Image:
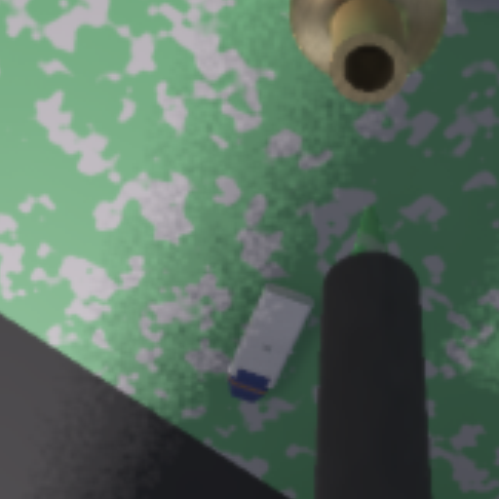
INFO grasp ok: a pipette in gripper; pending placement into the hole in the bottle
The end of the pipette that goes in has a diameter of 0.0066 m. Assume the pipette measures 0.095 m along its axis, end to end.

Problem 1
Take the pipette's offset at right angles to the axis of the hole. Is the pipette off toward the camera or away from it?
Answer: away
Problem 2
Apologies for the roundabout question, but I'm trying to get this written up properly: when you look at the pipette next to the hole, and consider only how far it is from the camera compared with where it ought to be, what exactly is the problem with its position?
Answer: It's too far from the camera
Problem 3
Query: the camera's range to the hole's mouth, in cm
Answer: 17.9 cm
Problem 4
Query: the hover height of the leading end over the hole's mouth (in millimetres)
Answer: 26.0 mm
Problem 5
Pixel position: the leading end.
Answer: (370, 208)
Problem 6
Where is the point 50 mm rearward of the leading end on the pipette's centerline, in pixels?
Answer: (372, 485)
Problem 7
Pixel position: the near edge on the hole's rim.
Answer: (368, 44)
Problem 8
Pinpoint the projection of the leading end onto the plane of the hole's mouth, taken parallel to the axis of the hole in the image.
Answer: (369, 128)
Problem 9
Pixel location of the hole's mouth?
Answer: (368, 68)
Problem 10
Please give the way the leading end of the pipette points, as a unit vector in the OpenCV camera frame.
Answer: [0.00, -0.73, 0.69]
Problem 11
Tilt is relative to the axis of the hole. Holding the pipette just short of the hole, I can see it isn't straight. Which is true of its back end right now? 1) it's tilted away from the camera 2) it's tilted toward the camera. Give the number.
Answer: 1
